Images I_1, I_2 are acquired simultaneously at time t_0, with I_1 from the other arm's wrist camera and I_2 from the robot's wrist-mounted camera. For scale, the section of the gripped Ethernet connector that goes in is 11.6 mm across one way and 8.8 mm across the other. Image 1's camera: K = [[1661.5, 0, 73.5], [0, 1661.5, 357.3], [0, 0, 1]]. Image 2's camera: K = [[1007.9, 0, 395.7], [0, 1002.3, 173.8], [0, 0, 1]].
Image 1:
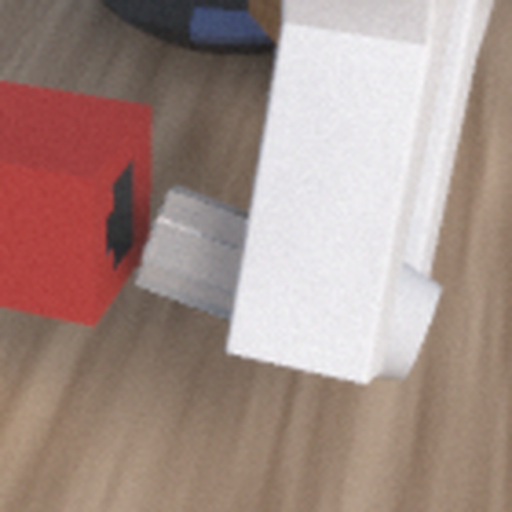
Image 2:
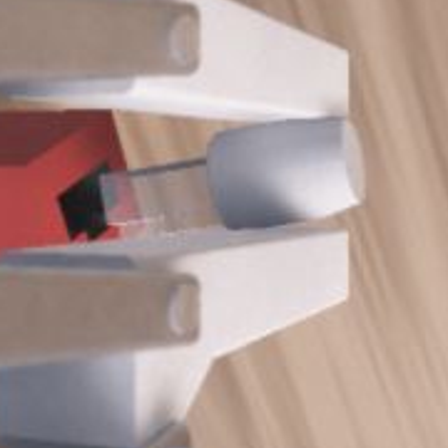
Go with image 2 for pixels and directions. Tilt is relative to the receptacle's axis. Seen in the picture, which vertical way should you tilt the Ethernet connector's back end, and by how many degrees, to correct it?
Down, 10°
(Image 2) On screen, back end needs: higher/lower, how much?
Lower, 10°
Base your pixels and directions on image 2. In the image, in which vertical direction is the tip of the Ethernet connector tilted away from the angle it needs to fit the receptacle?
Down
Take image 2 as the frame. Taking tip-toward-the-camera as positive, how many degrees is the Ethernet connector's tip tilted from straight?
10 degrees
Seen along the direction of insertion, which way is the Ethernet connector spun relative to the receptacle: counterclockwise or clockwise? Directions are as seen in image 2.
It's spun clockwise.
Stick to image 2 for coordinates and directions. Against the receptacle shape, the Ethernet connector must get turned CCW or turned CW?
CCW
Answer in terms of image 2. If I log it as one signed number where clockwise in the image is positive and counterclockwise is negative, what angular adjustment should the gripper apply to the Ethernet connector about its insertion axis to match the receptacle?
-26°
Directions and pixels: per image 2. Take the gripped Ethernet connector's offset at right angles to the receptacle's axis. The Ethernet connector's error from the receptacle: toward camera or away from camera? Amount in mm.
Away from camera, 1.4 mm.
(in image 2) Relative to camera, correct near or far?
Near
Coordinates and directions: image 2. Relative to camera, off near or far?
Far
